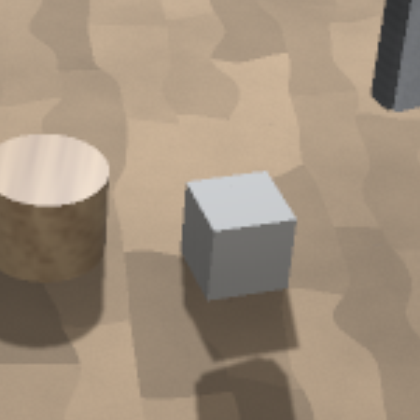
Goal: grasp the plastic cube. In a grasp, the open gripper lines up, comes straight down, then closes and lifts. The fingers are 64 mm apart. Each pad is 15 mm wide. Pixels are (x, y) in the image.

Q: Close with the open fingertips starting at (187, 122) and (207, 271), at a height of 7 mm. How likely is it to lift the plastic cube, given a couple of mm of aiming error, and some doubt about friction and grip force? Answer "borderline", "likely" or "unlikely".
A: borderline
